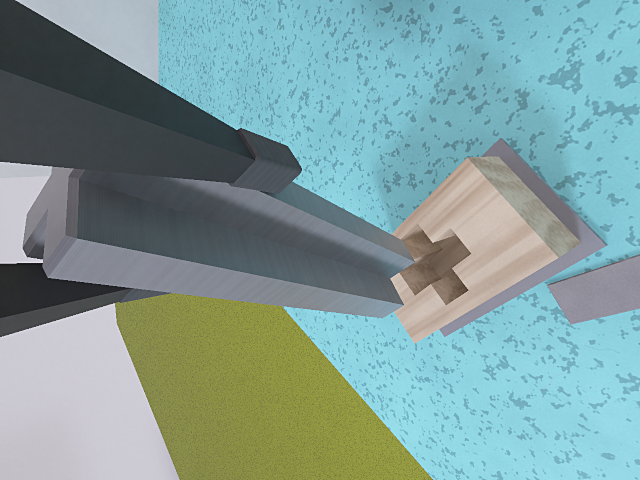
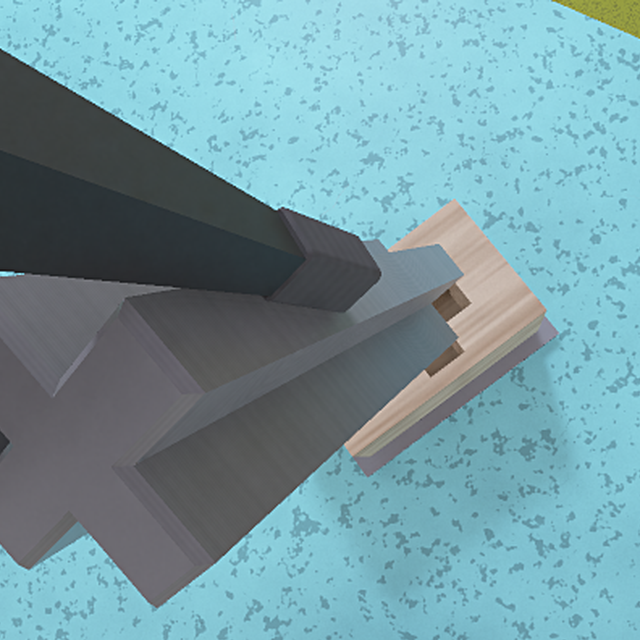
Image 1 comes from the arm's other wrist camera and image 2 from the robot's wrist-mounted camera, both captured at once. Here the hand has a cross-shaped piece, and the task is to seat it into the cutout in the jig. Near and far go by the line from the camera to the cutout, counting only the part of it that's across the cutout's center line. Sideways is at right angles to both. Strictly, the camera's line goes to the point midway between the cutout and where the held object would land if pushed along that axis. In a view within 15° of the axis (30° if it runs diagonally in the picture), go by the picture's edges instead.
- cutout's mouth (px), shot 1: (431, 263)
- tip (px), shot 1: (375, 274)
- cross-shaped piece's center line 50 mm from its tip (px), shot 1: (305, 252)
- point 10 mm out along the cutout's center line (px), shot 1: (421, 267)
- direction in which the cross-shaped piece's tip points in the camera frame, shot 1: [0.61, 0.23, 0.76]
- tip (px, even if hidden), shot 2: (406, 300)
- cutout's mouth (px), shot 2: (414, 321)
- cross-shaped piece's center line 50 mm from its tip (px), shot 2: (340, 330)
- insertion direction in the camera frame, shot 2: [0.13, 0.12, 0.98]
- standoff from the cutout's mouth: 42.1 mm
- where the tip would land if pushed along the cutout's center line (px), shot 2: (421, 330)
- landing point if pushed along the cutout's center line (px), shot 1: (426, 256)
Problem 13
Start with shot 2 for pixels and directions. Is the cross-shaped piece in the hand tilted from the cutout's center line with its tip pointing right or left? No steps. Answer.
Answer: right
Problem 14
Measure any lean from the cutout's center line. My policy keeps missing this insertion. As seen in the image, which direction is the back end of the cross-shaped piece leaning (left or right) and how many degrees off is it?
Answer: Left, 10 degrees
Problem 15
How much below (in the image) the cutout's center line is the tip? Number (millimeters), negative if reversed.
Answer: +3.9
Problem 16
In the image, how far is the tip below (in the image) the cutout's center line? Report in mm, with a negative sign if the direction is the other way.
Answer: +3.9
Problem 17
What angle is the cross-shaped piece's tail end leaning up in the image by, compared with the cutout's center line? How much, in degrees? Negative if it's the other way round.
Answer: -23
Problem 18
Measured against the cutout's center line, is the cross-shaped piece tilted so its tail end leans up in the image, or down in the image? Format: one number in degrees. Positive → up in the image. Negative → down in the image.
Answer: -23
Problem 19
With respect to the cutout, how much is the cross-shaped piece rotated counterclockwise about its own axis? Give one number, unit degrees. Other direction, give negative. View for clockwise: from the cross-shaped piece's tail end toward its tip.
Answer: 0
